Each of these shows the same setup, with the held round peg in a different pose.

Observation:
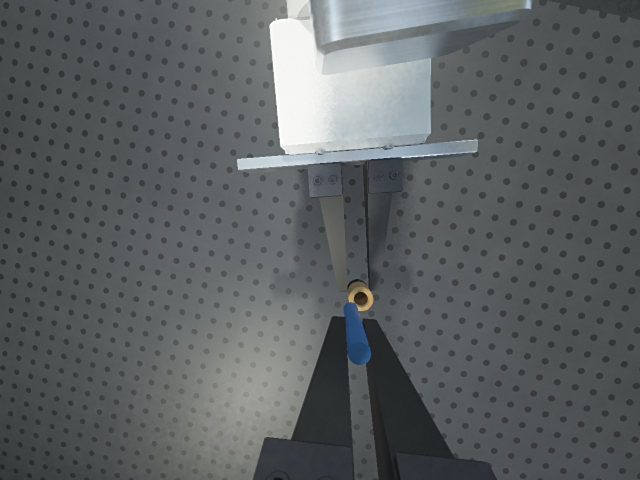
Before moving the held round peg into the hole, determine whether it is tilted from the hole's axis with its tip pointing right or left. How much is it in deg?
0°

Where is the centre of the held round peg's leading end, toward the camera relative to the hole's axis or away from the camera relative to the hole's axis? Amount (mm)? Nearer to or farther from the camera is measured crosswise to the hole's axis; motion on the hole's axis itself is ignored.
Away, 1.4 mm
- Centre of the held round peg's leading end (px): (350, 309)
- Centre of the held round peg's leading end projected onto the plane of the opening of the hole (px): (349, 304)
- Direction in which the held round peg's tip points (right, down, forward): [0.07, -0.02, 1.00]

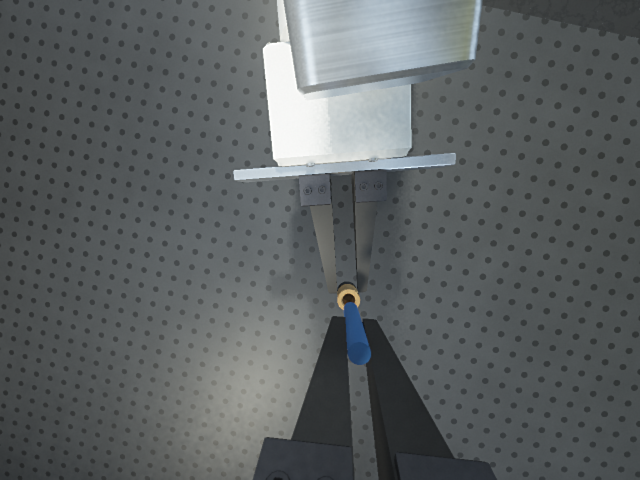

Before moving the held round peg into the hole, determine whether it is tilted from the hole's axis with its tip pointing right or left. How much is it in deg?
0°

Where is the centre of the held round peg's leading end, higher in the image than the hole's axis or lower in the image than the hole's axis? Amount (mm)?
0.0 mm
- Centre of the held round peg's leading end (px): (350, 309)
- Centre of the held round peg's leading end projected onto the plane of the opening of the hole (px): (348, 300)
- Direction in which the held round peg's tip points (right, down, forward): [0.07, -0.02, 1.00]

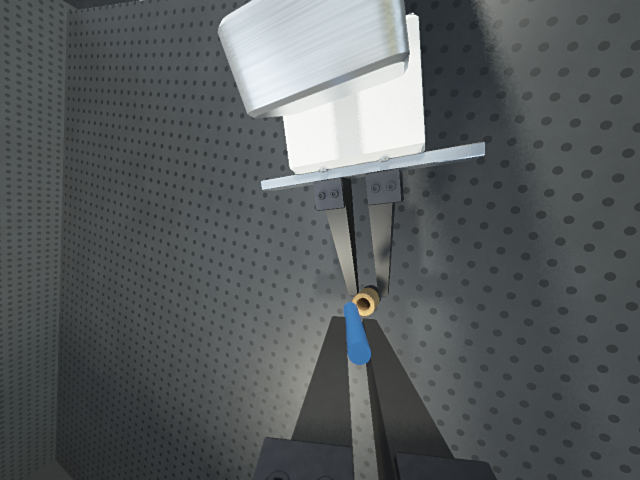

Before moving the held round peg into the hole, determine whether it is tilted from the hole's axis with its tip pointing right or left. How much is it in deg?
Left, 19°

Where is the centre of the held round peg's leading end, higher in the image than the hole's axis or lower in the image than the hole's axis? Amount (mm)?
Higher, 2.0 mm
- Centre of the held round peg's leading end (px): (350, 309)
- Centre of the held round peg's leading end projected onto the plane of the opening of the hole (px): (359, 300)
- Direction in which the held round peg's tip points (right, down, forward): [0.07, -0.02, 1.00]
